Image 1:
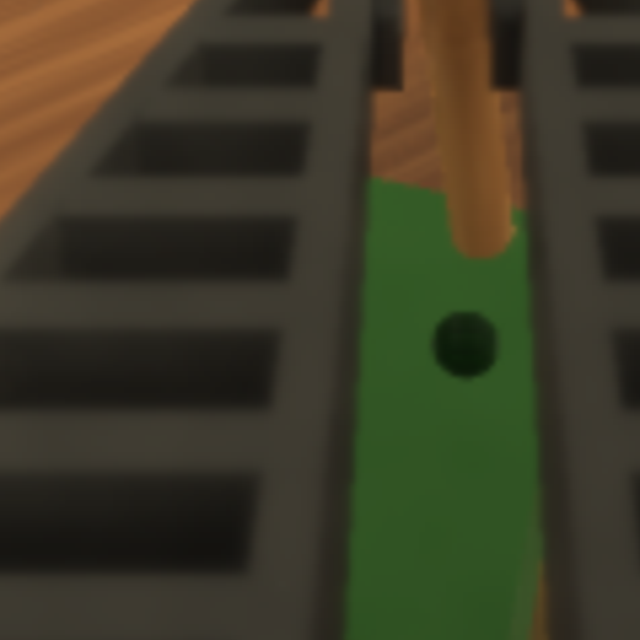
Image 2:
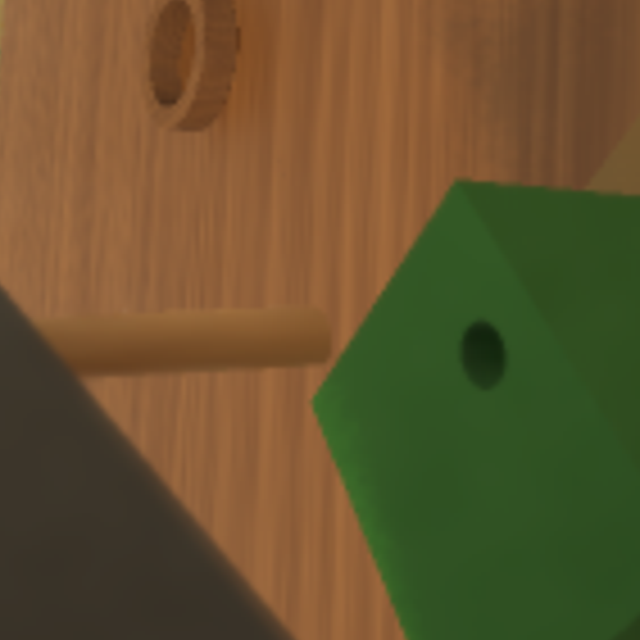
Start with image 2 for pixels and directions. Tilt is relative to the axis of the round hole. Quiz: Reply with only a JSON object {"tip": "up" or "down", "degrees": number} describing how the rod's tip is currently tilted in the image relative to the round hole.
{"tip": "up", "degrees": 6}

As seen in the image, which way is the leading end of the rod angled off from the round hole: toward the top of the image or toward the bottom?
top

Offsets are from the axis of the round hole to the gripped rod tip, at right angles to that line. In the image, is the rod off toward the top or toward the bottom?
Top

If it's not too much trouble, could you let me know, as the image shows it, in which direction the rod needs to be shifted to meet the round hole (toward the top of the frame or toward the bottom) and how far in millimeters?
Toward the bottom of the frame, 1 mm

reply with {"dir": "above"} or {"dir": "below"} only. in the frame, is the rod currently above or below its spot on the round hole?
{"dir": "above"}

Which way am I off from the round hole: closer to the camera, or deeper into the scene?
Closer to the camera.

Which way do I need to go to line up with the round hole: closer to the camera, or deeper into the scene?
Deeper into the scene.

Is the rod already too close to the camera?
Yes
